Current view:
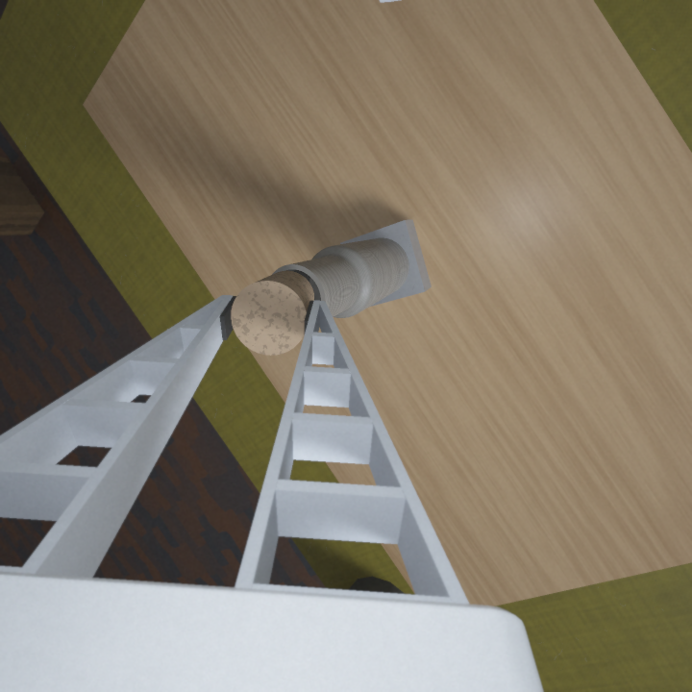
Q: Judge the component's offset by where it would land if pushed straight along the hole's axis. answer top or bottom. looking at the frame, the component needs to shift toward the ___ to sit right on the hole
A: bottom
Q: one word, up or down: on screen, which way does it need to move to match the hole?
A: down
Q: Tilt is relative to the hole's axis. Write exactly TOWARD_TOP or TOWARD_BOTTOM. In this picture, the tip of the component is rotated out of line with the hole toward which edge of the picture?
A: TOWARD_TOP
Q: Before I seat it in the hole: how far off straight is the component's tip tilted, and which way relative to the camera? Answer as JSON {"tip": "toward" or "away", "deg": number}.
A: {"tip": "away", "deg": 19}
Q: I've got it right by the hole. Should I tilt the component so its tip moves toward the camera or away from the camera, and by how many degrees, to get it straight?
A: Tip toward the camera, 19°
